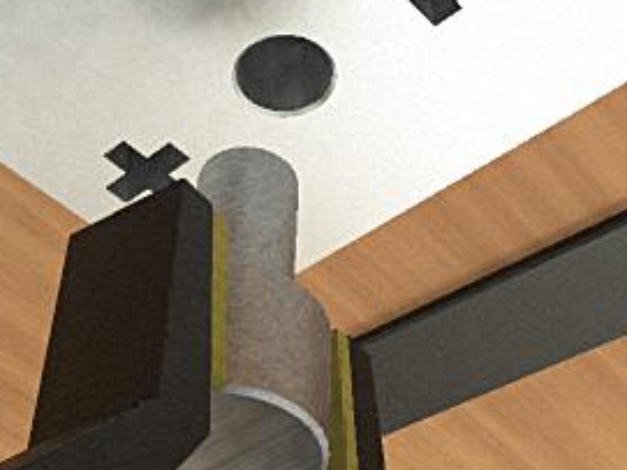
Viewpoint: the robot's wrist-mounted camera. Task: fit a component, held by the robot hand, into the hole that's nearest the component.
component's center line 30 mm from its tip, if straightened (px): (244, 437)
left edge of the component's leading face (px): (197, 185)
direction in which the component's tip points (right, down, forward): [0.07, -0.72, 0.69]
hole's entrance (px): (284, 77)
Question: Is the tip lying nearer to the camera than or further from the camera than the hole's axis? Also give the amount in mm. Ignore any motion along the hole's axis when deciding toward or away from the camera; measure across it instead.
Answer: further, 1 mm
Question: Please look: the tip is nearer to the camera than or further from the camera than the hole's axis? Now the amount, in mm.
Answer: further, 1 mm
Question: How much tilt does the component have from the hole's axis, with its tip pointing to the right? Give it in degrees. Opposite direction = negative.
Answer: 3
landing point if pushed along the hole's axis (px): (249, 83)
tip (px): (247, 186)
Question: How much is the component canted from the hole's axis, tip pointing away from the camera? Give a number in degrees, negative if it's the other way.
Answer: 4
